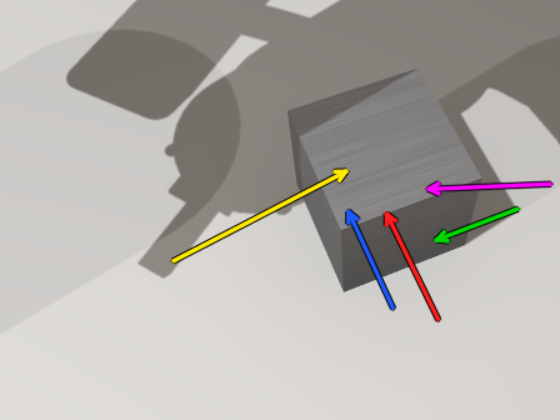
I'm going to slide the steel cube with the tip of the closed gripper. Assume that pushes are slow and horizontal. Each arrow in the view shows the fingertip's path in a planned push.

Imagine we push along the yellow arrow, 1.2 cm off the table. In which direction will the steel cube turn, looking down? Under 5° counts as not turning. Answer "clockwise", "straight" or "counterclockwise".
clockwise
